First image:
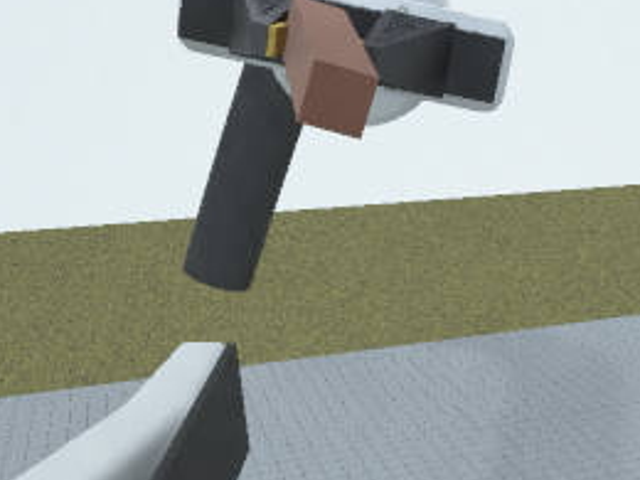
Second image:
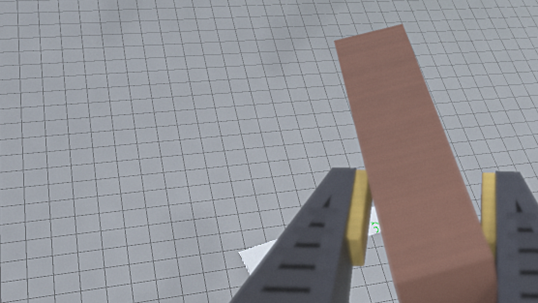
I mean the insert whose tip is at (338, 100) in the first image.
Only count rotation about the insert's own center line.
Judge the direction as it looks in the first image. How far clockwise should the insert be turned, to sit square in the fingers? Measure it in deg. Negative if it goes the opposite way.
-8.4
